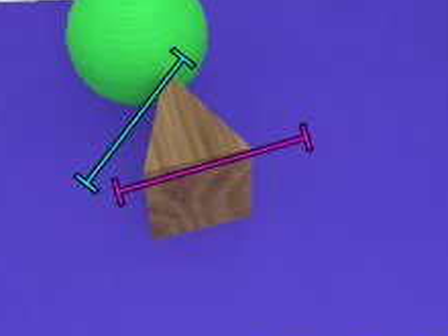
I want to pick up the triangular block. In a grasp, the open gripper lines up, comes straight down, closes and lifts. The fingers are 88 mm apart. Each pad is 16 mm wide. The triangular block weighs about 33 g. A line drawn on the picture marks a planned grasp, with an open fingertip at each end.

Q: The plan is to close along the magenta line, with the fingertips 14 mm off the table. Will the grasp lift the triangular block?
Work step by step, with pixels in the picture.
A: Open fingertips: [118, 191] and [306, 137]
Way in: clear.
The fingers overlap it by 31 mm from their tips.
Width at the pads: 32 mm
Once gripped, the pads press on it about 20° from head-on.
Weight: about 33 g
Center of mass: [189, 163], 3 mm horizontally from the middle of where it's gripped
The pads can hold that.
Answer: Yes
